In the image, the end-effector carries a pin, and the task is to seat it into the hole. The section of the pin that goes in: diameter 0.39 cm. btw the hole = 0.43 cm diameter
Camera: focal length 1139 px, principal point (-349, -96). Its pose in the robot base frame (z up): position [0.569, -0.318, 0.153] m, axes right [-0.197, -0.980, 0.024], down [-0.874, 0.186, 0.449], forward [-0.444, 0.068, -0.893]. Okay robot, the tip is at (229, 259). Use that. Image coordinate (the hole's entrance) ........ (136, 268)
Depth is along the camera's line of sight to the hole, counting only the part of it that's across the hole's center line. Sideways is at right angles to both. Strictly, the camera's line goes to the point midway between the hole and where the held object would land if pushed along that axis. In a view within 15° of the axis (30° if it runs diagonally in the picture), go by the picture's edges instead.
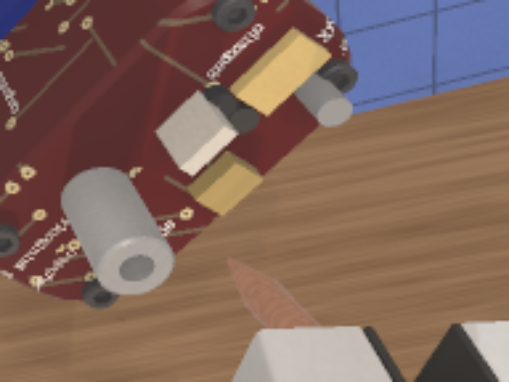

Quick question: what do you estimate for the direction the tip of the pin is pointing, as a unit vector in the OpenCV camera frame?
[-0.06, -0.28, 0.96]
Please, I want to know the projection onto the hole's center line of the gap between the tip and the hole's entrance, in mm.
14.8
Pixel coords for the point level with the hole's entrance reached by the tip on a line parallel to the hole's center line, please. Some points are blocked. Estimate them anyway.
(168, 166)
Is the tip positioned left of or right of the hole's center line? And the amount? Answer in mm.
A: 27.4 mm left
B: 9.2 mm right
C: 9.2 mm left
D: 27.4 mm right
B
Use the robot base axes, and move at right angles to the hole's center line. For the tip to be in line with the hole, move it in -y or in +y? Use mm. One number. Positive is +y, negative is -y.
3.7
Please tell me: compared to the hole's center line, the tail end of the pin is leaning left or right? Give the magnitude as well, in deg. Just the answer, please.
7.5° right
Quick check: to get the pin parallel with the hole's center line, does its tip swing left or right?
Right
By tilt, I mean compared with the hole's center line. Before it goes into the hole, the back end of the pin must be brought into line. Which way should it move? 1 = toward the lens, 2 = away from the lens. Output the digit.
2
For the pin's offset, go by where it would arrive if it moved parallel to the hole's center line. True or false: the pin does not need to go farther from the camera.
False
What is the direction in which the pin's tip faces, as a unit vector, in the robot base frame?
[-0.16, 0.07, -0.98]
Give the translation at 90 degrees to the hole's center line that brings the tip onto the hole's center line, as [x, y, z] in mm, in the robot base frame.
[-15.2, 3.7, 0.0]
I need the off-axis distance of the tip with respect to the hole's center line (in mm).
15.7
